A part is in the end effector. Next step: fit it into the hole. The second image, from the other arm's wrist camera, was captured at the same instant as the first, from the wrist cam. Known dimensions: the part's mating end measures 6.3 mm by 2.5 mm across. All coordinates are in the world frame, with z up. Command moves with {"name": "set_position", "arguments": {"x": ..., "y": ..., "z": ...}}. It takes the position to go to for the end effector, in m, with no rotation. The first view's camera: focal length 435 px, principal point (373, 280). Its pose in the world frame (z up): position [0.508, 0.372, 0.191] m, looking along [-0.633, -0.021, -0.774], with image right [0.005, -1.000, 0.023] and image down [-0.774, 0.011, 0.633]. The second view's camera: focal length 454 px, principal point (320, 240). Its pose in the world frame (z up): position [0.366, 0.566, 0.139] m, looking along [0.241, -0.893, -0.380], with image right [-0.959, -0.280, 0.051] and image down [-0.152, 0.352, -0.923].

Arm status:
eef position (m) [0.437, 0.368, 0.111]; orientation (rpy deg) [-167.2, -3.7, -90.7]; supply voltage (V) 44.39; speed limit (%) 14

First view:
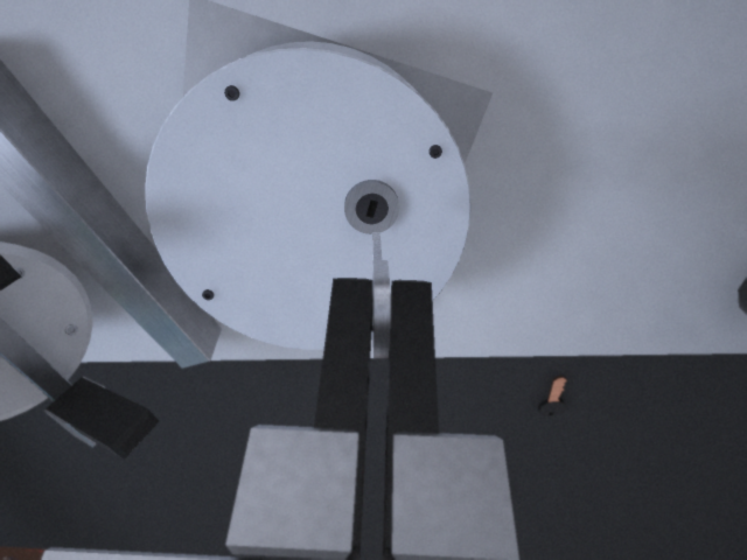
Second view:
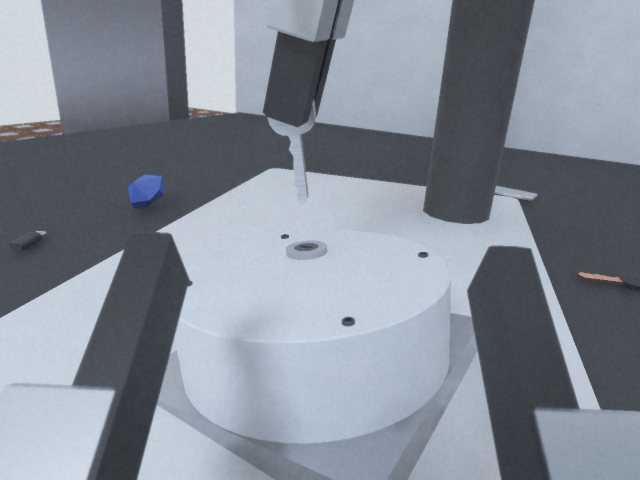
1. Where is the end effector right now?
[0.437, 0.368, 0.111]
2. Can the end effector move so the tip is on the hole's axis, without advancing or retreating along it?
{"name": "set_position", "arguments": {"x": 0.437, "y": 0.368, "z": 0.111}}
